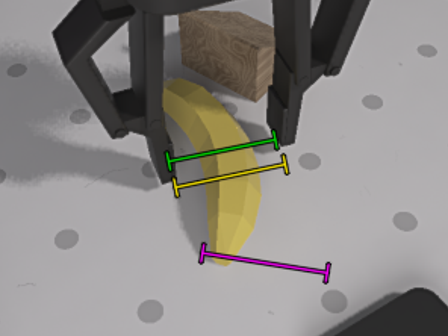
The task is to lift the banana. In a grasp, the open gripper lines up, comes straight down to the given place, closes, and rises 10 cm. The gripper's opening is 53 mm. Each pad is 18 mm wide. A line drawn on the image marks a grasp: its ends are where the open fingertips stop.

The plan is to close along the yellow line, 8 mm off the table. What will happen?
It's held firmly, and lifts cleanly.
